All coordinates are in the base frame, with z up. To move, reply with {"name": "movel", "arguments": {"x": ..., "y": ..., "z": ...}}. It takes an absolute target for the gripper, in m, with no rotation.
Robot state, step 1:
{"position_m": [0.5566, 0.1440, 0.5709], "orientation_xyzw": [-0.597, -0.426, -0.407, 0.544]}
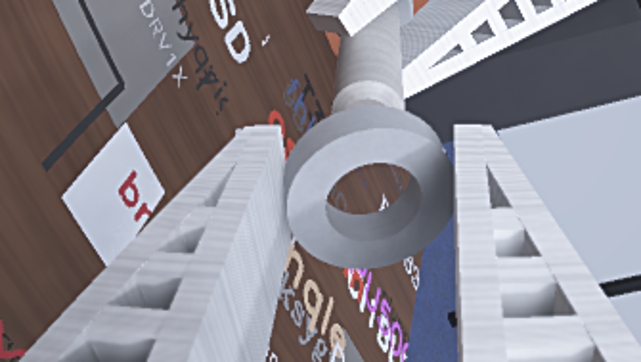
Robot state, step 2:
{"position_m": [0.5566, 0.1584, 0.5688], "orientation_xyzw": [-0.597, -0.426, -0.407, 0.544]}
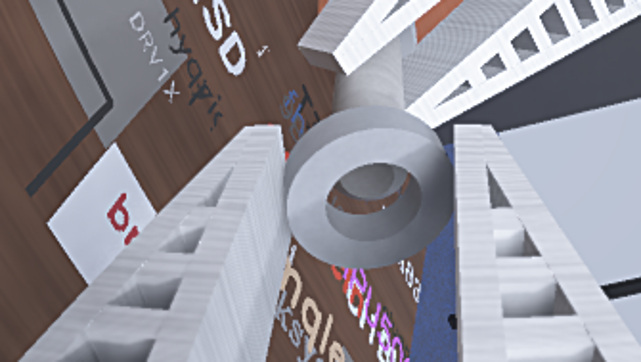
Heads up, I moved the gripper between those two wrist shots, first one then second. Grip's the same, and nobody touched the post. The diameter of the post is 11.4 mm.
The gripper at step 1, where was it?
[0.5566, 0.1440, 0.5709]
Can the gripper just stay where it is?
{"name": "movel", "arguments": {"x": 0.5566, "y": 0.1584, "z": 0.5688}}
